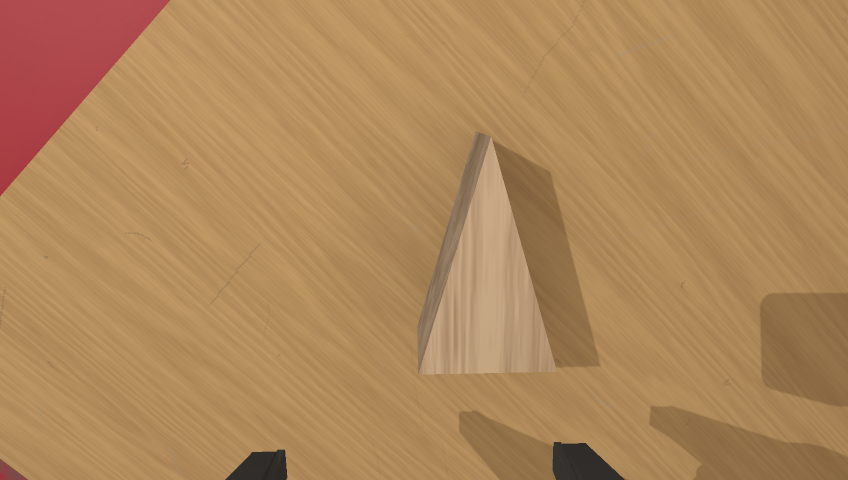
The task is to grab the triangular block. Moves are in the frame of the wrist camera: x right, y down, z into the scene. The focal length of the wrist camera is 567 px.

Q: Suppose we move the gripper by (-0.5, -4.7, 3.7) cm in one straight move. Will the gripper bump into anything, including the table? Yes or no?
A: Yes

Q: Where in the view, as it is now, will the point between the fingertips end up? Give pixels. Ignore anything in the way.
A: (399, 214)
